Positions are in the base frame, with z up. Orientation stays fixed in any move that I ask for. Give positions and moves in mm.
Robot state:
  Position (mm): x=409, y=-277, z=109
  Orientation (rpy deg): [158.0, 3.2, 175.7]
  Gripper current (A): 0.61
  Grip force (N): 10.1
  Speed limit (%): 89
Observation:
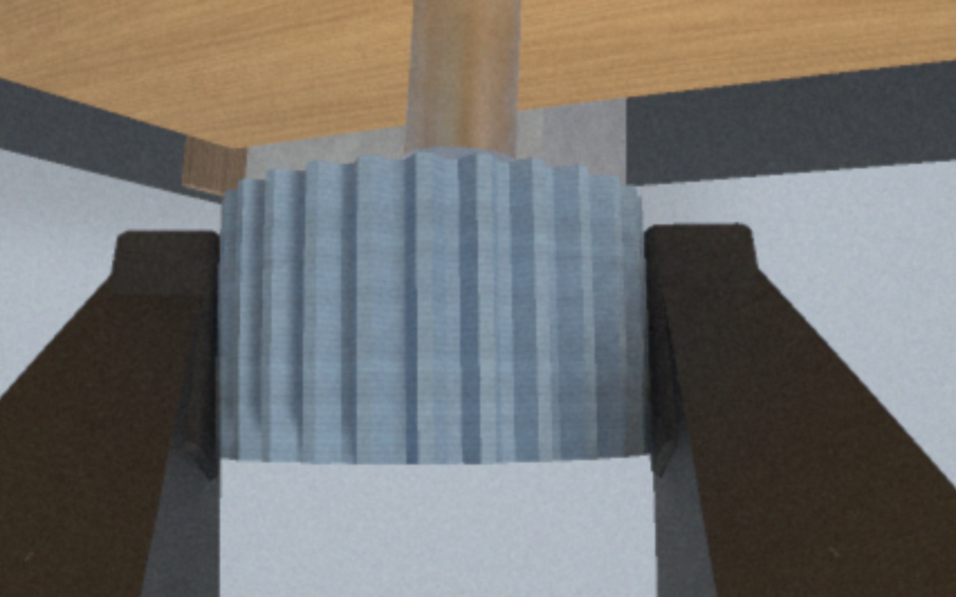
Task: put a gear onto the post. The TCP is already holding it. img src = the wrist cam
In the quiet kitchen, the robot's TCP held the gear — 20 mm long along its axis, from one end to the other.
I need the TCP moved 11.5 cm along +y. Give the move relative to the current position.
x=0, y=115, z=0

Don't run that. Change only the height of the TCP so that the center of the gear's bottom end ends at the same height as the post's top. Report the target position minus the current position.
x=0, y=0, z=-5
